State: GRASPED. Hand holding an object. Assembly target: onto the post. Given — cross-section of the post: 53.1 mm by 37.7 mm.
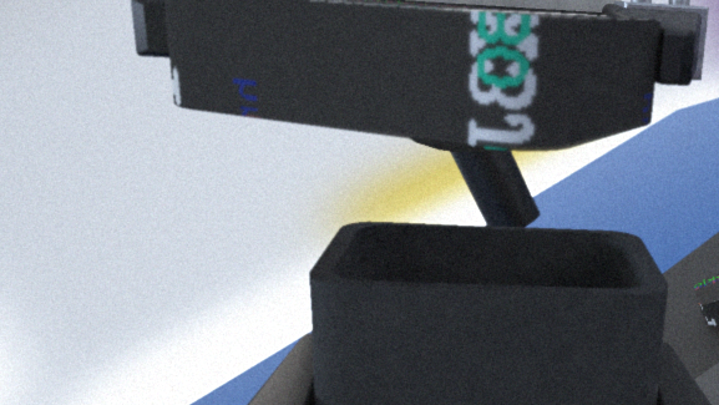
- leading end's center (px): (423, 113)
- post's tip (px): (492, 253)
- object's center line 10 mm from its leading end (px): (423, 37)
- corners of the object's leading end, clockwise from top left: (147, 104), (347, 86), (665, 121), (544, 156)
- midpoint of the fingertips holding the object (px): (421, 43)
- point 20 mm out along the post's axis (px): (496, 129)
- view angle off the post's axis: 74°
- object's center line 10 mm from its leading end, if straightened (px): (423, 37)
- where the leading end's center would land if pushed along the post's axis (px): (423, 276)

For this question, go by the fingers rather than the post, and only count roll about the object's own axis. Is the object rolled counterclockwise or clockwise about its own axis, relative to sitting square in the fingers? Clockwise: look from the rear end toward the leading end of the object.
clockwise

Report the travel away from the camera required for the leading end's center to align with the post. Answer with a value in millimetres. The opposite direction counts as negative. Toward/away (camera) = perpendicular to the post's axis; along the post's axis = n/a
13.1

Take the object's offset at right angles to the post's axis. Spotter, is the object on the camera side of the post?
Yes

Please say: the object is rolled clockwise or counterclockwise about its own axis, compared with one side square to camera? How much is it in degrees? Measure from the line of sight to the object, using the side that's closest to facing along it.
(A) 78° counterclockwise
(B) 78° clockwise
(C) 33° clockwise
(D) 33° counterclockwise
C

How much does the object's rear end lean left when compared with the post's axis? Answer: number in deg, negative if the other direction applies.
0

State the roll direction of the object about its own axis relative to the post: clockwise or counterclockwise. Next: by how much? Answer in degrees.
clockwise, 28°

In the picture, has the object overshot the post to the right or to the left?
It has overshot to the left.

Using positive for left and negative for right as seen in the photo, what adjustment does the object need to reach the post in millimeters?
-10.6 mm
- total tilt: 0°
